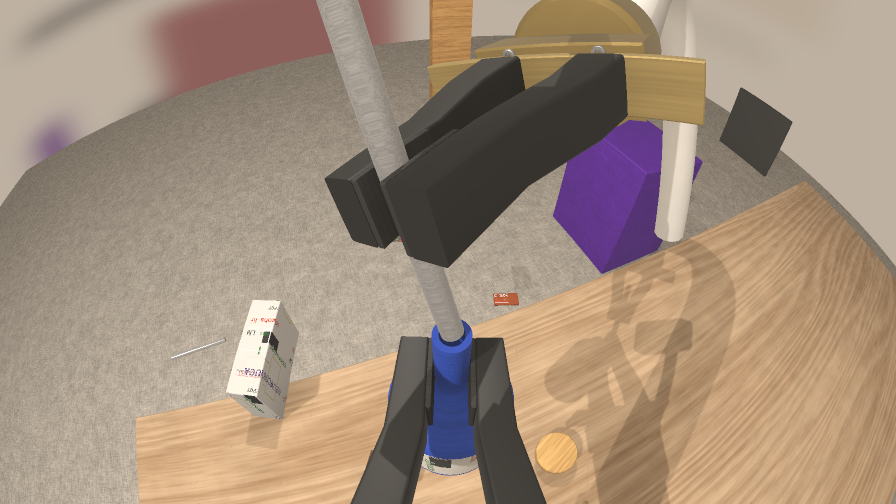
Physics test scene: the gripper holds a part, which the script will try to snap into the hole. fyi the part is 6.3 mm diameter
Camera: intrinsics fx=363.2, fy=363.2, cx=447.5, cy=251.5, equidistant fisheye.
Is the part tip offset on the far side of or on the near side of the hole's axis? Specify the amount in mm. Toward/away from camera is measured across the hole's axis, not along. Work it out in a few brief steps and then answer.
Leading end at (452, 332), hole at (452, 334)
Gap along the axis ≈ 1.0 mm
Pushed straight in, it lands at (452, 334)
Its miss has a component of 0.9 px to the far side
Scale that way ≈ 3.29 px/mm
Offset = 0.9 / 3.29 = 0.3 mm
Answer: 0.3 mm to the far side

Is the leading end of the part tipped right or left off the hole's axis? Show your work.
Leading end at (452, 332)
50 mm back along its center line: (388, 154)
If it were straight, that would be at (454, 168)
The difference has a component of 70.2 px left
At about 5.93 px/mm, that's 70.2 / 5.93 = 11.8 mm
Its rear end leans asin(11.8 / 50) = 14° that way, so its leading end points right
Answer: Right

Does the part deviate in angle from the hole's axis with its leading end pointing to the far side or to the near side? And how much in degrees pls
9° to the near side

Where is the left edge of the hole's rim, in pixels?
(438, 334)

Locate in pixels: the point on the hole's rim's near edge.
(451, 346)

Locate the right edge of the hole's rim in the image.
(465, 335)

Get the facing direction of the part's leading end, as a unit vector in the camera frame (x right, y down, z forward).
[0.24, 0.77, 0.60]

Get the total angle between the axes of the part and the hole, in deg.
16

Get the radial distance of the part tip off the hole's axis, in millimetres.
0.3
